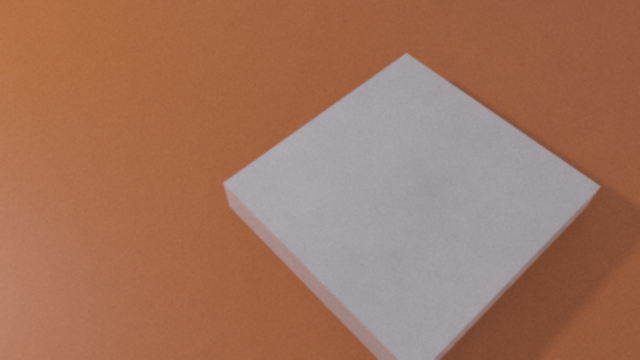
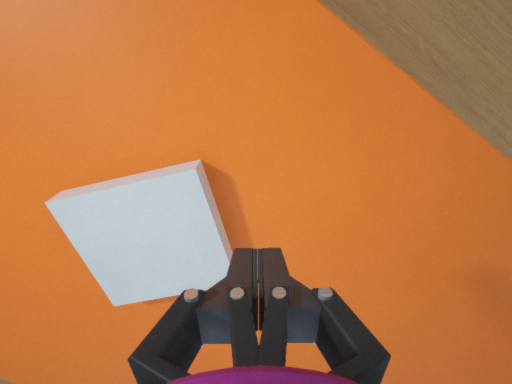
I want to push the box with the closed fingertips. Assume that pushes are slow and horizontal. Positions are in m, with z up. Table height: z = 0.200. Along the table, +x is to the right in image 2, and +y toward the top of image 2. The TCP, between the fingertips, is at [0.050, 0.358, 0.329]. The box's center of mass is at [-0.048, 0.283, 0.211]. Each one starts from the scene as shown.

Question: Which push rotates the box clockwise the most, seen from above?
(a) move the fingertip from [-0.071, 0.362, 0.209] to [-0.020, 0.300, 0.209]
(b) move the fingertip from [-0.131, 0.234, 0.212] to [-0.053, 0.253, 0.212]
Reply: (a)

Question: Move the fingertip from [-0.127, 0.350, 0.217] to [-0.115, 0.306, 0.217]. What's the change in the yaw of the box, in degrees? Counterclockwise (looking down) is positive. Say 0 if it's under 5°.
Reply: 16

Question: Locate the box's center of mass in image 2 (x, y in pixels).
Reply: [153, 239]

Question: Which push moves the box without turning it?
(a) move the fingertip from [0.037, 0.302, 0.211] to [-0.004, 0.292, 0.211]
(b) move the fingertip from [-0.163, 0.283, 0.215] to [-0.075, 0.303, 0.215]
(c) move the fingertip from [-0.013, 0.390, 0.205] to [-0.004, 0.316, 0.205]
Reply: (a)

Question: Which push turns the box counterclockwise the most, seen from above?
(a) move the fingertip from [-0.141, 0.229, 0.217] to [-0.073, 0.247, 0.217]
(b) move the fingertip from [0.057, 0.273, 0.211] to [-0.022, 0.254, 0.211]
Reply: (a)

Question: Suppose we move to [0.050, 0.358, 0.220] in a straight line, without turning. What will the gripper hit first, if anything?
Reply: Nothing

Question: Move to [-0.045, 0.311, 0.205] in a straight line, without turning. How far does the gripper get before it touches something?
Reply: About 0.141 m

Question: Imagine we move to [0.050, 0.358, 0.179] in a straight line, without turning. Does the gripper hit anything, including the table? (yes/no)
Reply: yes
